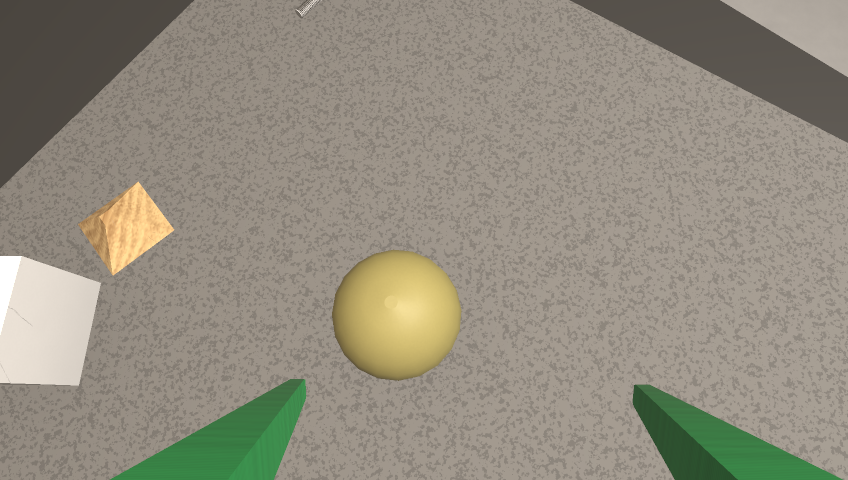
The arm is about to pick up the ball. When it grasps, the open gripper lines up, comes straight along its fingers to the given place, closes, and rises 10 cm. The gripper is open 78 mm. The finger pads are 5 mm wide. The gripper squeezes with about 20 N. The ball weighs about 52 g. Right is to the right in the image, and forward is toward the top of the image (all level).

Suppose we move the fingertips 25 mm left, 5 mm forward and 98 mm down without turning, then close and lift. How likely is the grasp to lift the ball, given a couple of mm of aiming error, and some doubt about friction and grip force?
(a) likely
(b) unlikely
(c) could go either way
b

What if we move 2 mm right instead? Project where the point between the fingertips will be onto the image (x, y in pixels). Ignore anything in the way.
[475, 390]

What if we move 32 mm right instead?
[602, 390]

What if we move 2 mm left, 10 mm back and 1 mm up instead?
[462, 435]

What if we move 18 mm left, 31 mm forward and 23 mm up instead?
[383, 238]

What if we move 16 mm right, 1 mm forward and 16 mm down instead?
[523, 387]

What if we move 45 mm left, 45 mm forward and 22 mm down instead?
[316, 241]

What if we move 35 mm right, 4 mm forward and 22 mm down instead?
[586, 376]

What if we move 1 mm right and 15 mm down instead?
[469, 389]
